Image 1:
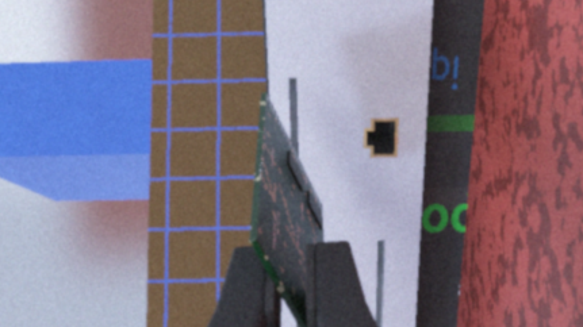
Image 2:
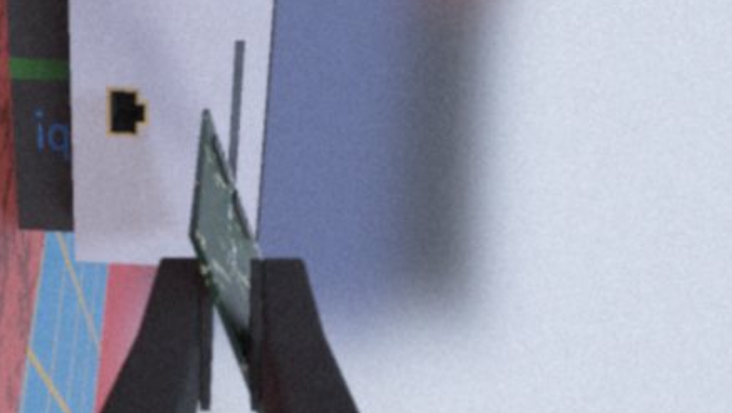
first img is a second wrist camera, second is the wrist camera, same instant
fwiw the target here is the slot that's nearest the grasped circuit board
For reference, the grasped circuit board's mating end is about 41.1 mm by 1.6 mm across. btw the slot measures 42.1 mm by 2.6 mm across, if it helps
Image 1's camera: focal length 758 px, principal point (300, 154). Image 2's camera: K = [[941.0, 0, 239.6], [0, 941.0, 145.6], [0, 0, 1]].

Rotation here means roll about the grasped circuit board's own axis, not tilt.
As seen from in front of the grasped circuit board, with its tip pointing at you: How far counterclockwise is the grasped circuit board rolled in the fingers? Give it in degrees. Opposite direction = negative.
-19
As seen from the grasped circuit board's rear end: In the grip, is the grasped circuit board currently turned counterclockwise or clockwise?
Counterclockwise
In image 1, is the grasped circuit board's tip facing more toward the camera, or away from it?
Away
